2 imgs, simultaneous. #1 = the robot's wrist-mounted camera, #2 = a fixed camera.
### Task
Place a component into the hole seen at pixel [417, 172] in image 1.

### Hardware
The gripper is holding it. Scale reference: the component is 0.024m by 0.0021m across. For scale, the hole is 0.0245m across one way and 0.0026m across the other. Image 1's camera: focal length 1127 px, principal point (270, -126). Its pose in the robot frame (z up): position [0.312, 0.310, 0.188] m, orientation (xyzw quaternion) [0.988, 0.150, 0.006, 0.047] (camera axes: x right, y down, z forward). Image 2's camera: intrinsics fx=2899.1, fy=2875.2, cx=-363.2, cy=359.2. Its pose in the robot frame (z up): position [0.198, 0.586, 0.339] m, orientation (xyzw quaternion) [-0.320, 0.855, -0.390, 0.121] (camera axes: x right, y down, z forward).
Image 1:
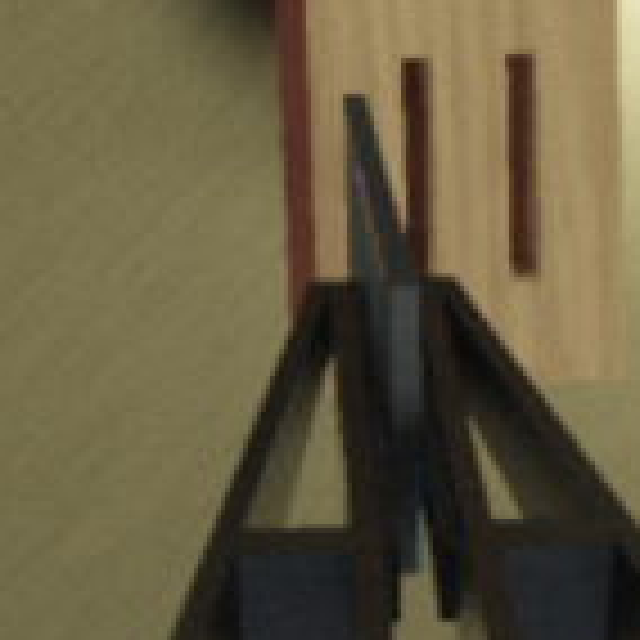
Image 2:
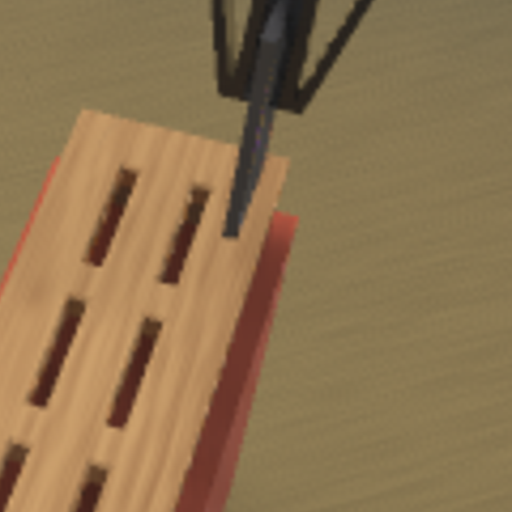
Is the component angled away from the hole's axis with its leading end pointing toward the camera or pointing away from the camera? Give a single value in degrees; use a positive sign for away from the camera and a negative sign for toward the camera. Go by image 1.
-8
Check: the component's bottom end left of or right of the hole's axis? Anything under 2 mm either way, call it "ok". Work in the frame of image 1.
Left
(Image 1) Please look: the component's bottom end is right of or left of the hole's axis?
Left
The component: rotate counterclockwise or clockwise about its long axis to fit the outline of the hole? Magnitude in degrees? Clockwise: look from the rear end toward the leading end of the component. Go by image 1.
0 degrees
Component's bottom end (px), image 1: (356, 205)
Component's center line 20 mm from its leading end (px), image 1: (383, 331)
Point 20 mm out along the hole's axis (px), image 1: (446, 253)
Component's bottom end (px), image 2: (243, 200)
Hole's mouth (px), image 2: (186, 232)
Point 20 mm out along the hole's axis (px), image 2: (209, 125)
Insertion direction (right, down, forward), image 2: [-0.04, 0.74, 0.67]
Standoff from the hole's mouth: 8.4 mm
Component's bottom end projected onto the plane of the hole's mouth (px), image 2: (233, 244)
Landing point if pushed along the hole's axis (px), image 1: (350, 174)
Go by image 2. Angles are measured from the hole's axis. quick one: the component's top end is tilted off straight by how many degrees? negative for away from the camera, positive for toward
-8°
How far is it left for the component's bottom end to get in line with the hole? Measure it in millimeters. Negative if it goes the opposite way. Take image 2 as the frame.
7.0
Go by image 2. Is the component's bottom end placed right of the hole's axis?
Yes
